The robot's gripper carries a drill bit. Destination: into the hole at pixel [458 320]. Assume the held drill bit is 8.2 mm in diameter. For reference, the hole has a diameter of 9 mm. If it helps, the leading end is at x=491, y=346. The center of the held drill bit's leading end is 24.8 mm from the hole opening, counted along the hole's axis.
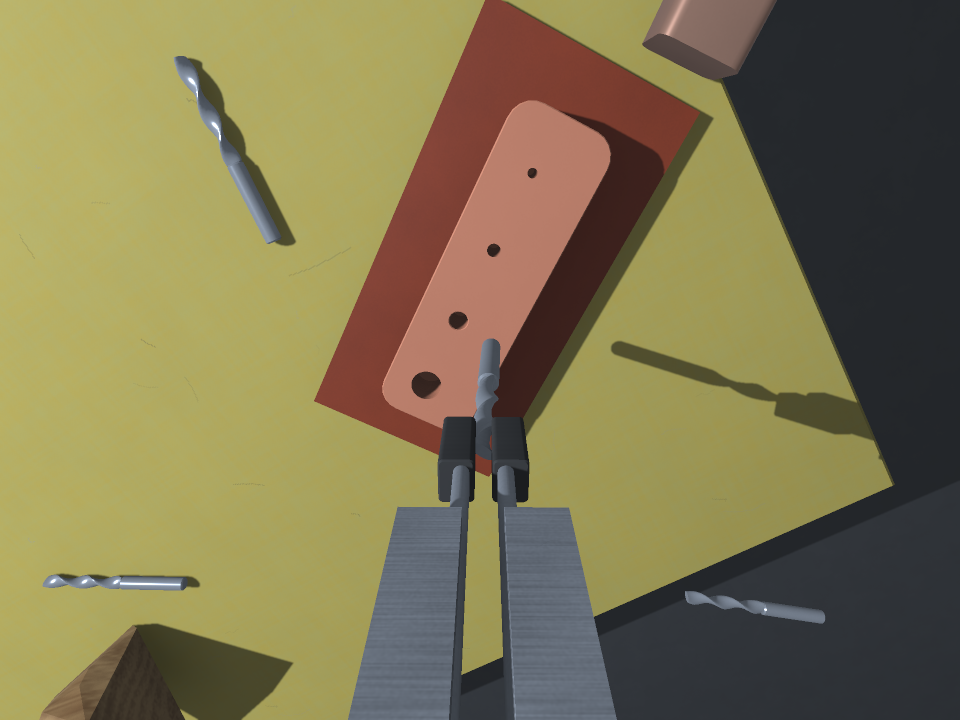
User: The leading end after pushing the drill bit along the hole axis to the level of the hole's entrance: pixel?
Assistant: x=491, y=328
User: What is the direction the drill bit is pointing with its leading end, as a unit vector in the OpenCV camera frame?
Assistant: [0.04, -0.35, 0.94]
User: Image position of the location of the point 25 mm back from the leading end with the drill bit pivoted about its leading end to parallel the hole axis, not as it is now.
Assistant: x=490, y=367
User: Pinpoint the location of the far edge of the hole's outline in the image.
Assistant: x=457, y=329
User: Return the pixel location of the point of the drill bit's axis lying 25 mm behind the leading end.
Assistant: x=489, y=367
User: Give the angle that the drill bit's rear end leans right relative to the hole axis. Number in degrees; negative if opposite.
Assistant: -1
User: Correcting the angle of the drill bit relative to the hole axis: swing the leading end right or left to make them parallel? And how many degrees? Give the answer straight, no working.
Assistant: 1° left
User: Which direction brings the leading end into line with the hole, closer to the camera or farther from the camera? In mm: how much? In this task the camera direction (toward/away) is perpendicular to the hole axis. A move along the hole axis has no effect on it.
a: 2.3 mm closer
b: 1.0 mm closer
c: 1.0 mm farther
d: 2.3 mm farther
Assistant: a
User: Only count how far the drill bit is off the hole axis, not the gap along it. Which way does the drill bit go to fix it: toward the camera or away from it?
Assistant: Toward the camera, 2.3 mm.
